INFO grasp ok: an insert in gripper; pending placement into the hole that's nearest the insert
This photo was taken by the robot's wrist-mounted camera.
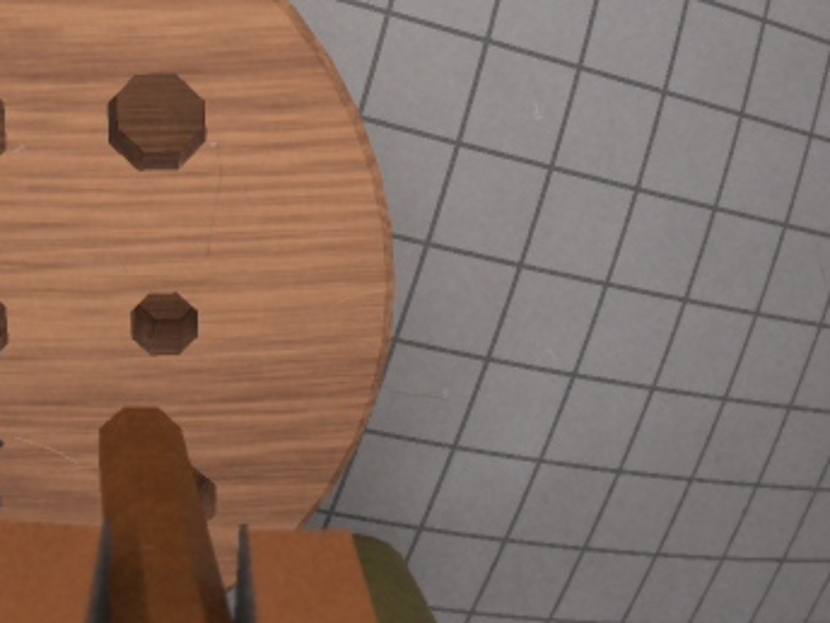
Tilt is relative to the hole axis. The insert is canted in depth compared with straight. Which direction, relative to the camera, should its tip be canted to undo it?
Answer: Toward the camera
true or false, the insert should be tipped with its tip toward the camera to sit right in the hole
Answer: true
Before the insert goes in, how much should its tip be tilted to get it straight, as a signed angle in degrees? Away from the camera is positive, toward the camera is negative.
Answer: -3°
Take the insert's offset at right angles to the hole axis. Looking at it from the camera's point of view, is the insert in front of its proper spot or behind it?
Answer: behind
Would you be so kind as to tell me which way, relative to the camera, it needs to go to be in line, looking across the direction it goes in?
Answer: Toward the camera
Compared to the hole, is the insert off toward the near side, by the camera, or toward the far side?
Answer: Toward the far side, 5.5 mm.
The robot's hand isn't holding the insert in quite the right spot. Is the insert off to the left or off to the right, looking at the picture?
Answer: It's off to the left.
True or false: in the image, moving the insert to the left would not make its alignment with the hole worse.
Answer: False
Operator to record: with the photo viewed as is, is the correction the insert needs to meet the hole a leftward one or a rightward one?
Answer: Rightward
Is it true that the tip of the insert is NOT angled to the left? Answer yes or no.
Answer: no
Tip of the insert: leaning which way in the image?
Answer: Left
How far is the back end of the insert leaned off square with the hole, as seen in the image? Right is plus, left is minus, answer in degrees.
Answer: 6°
